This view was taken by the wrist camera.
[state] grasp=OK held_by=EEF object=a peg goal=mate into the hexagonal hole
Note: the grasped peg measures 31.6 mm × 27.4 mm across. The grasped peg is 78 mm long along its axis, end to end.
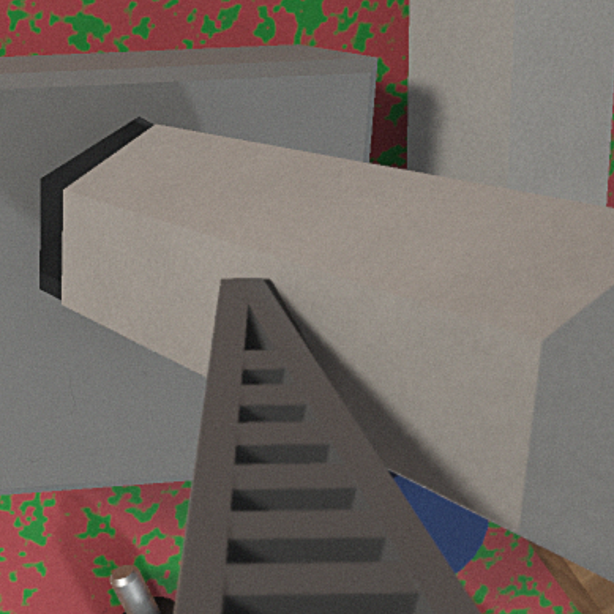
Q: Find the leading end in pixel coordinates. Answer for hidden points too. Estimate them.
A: (151, 239)
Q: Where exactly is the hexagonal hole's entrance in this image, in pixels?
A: (135, 229)
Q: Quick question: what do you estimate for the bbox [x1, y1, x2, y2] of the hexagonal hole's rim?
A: [39, 122, 231, 330]
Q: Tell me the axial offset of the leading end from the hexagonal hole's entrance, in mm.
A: 7.0
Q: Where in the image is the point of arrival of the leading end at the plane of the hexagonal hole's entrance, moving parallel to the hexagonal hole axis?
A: (135, 228)
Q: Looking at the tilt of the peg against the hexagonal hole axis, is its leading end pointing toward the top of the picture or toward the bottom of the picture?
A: down
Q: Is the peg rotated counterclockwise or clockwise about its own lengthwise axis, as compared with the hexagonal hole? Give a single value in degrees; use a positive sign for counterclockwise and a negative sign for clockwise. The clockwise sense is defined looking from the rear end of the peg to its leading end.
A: -1
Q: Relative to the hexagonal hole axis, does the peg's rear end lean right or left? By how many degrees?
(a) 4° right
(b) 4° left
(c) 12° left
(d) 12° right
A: d
